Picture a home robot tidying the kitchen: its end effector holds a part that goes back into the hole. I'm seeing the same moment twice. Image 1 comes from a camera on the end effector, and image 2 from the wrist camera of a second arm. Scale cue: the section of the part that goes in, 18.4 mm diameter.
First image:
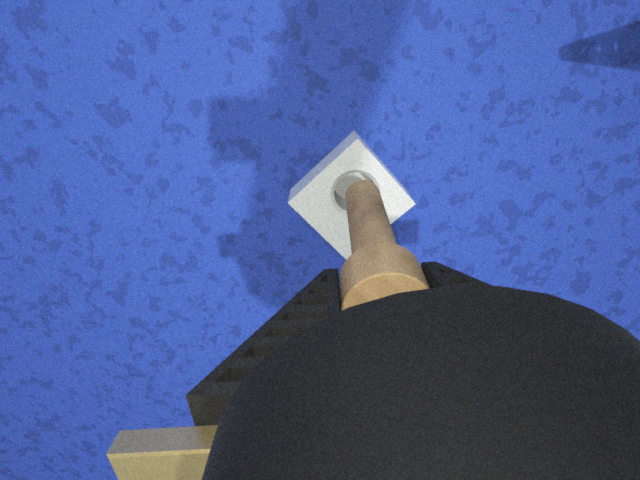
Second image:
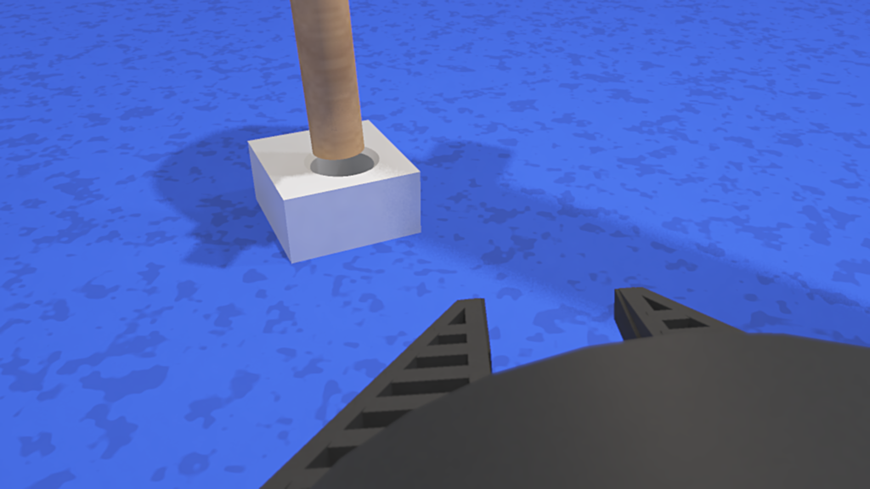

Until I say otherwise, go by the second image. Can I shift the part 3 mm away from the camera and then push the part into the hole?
No. Tilt the part's back end 3° right and 2° toward the camera, pivoting on its tip. Then make that move, and slide it straight in.
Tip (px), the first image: [362, 196]
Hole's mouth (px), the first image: [355, 194]
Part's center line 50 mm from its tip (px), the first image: [372, 242]
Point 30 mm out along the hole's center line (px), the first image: [360, 214]
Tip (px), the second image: [338, 149]
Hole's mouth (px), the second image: [341, 159]
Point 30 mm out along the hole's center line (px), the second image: [336, 79]
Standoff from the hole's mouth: 6 mm
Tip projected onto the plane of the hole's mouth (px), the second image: [339, 164]
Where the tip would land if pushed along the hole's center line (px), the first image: [361, 193]
